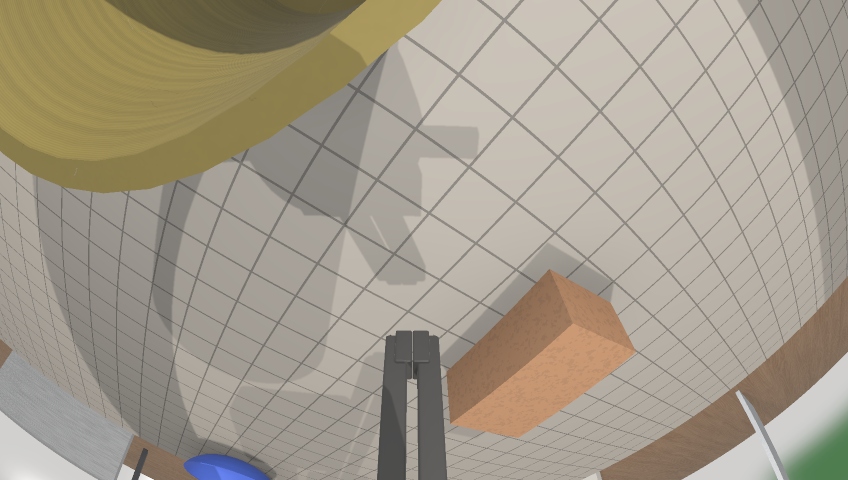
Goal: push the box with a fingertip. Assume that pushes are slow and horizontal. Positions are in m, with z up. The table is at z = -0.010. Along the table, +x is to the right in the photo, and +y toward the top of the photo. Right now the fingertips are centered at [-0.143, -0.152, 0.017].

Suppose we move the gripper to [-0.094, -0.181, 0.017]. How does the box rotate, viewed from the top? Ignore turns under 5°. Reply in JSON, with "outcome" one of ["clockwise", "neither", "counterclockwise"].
{"outcome": "neither"}
